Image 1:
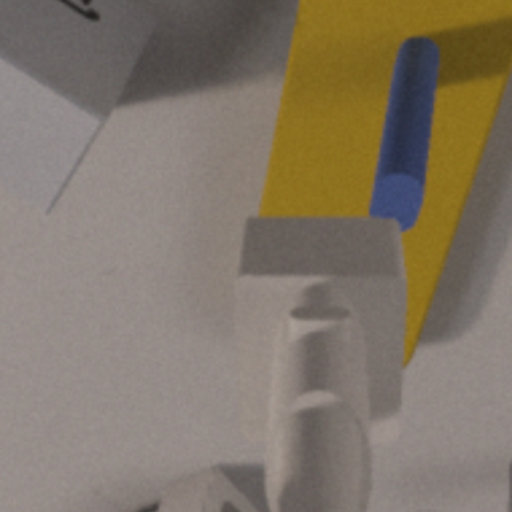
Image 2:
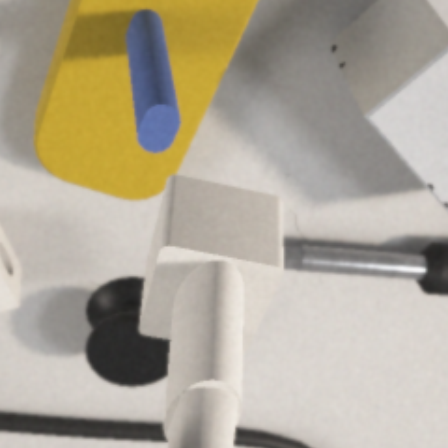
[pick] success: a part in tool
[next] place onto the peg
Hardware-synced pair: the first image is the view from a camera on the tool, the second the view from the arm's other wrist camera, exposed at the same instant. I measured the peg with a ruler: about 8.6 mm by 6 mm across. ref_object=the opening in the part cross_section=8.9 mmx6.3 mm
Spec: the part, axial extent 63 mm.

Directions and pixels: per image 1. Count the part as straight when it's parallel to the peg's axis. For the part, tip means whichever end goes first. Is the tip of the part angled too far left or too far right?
Too far left

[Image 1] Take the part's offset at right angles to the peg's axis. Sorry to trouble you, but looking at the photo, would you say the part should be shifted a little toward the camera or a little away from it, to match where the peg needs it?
away

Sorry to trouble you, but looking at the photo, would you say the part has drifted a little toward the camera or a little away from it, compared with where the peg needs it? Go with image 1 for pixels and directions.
toward

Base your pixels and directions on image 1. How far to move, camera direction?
1.8 mm away from the camera.

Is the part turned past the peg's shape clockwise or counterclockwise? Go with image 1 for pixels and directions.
counterclockwise

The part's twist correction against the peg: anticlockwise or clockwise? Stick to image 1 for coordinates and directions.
The twist correction is clockwise.

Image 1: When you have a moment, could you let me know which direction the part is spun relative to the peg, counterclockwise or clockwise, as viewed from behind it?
Counterclockwise

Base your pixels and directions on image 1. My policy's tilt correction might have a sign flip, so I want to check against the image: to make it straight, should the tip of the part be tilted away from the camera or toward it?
The tip should be tilted toward the camera.

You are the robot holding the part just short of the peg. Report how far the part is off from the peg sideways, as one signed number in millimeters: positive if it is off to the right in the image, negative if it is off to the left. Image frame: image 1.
-6.7 mm

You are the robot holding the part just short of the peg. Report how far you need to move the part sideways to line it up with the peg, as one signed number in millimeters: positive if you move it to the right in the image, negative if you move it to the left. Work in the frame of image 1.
+6.7 mm
